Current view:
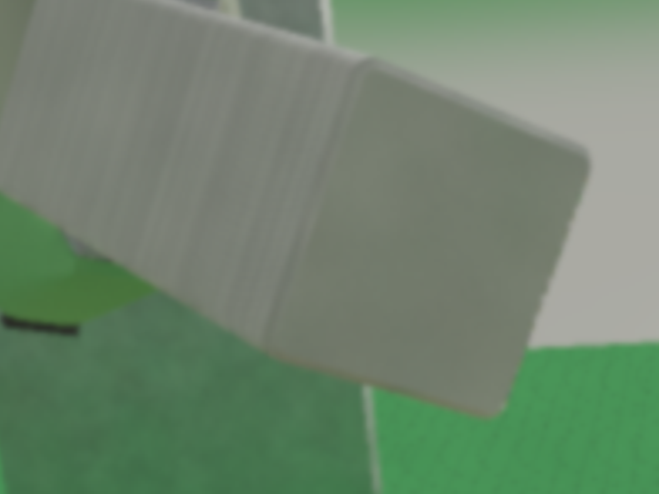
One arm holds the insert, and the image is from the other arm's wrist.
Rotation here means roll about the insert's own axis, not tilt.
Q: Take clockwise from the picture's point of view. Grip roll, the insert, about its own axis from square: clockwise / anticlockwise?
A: clockwise

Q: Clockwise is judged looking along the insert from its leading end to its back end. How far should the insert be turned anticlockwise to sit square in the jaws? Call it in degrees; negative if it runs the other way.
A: 11
